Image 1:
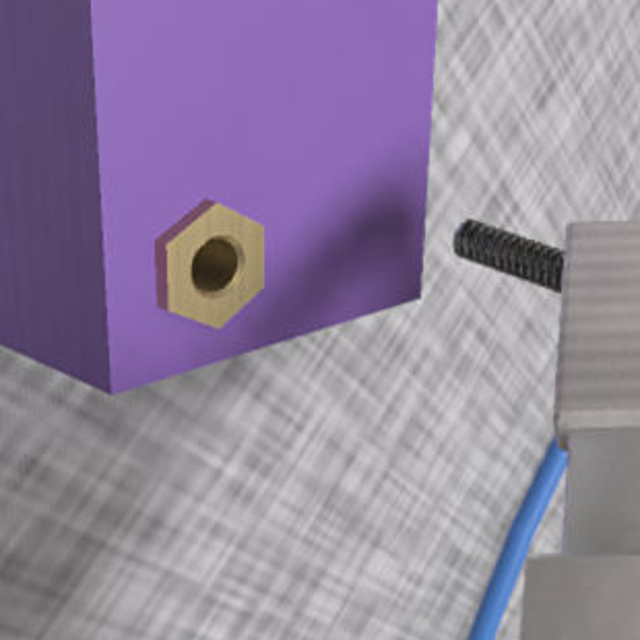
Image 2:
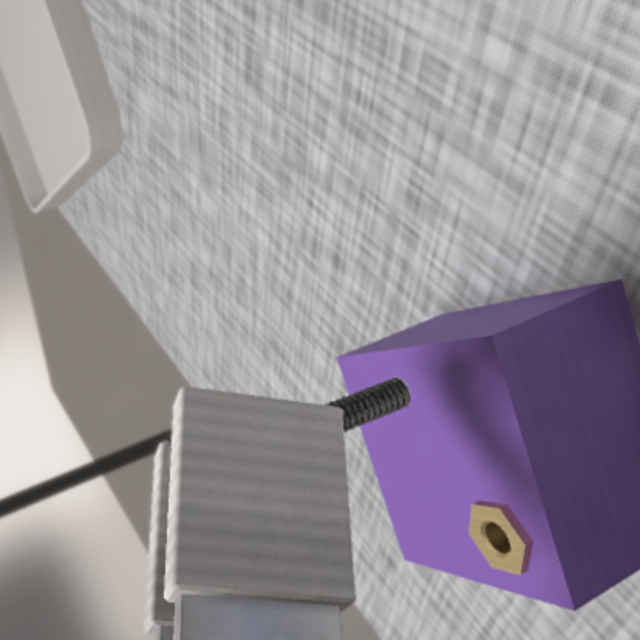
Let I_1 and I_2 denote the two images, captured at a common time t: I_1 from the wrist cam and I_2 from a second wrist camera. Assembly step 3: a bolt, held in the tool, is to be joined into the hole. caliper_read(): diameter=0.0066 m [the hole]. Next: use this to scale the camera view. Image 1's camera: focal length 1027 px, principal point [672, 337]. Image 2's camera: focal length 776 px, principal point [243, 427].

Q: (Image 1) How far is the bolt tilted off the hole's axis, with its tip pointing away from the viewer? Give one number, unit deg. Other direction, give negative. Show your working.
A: Tip at [464, 237]
10 mm back along its center line: [522, 258]
If it were straight, that would be at [521, 254]
The difference has a component of 2.7 px away from the viewer
At about 3.97 px/mm, that's 2.7 / 3.97 = 0.7 mm
Its back end leans asin(0.7 / 10) = 4° that way, so its tip points toward the viewer
Final answer: -4
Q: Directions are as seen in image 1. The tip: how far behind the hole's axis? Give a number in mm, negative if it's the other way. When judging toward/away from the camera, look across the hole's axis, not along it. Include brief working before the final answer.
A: Image 1: tip at [464, 237], hole at [218, 267]
Image 2: tip at [400, 392], hole at [495, 539]
Let g be the gap along the axis, d the offset away from image 1's camera, and s the offset downward in image 1
s ≈ -13.4 mm
In image 1 it looks 28.4 mm out along the axis: 0.68 g + 0.73 d + 0.05 s = 28.4
In image 2 it looks 0.2 mm out along the axis: 0.84 g - 0.41 d - 0.36 s = 0.2
Solving: g = 9.6 mm, d = 30.9 mm
Final answer: 30.9
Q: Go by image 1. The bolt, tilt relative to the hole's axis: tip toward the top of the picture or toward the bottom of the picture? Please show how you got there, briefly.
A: Tip at [464, 237]
10 mm back along its center line: [522, 258]
If it were straight, that would be at [521, 254]
The difference has a component of 2.6 px toward the bottom of the picture
At about 7.2 px/mm, that's 2.6 / 7.2 = 0.4 mm
Its back end leans asin(0.4 / 10) = 2° that way, so its tip points toward the top of the picture
Final answer: Up
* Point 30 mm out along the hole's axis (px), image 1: [414, 336]
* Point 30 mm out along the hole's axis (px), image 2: [369, 610]
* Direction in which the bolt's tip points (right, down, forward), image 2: [0.85, -0.32, 0.41]
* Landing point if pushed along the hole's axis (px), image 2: [442, 373]
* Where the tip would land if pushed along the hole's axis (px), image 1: [411, 222]
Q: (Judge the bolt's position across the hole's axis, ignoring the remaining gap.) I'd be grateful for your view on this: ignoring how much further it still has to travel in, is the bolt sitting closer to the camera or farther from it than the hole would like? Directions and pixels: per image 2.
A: closer
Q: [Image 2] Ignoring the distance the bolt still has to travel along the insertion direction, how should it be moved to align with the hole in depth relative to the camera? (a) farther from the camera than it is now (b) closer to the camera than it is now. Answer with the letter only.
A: a
